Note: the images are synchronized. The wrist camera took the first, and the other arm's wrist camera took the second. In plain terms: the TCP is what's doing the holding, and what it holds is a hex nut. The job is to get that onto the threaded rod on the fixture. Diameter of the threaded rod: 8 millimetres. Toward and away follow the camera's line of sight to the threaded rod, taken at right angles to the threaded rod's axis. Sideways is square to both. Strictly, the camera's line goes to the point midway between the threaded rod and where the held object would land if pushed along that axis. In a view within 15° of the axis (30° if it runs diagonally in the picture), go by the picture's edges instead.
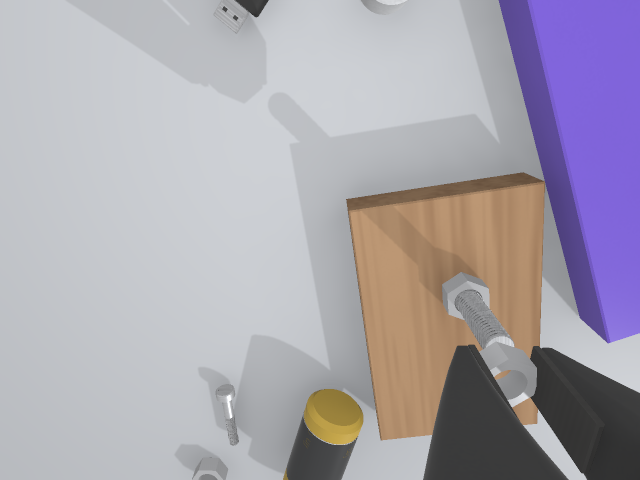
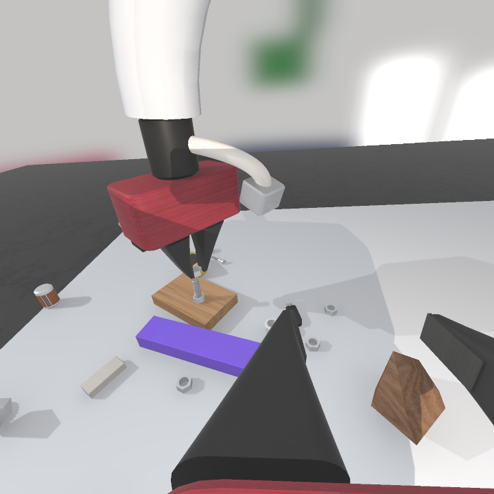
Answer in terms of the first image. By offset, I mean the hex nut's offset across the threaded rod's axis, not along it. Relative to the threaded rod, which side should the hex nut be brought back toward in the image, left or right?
Right

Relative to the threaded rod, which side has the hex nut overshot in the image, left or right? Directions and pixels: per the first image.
Left

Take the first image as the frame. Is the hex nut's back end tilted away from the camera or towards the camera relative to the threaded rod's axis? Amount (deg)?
Away, 2°

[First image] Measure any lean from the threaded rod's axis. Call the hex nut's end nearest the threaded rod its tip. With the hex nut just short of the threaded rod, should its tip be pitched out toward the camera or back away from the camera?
Back away from the camera
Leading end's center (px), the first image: (495, 365)
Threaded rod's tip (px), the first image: (499, 348)
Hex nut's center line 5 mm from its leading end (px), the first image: (504, 379)
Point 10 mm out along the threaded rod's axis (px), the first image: (516, 373)
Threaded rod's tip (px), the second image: (195, 279)
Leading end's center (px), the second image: (196, 273)
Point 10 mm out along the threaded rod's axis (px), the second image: (193, 272)
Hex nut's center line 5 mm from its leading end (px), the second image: (195, 270)
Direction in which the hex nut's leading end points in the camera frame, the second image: [0.11, 0.85, 0.52]
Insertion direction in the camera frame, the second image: [0.06, 0.86, 0.51]
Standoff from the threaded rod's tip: 7 mm
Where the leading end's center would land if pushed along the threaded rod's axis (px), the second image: (197, 278)
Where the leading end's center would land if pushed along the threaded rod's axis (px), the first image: (485, 349)
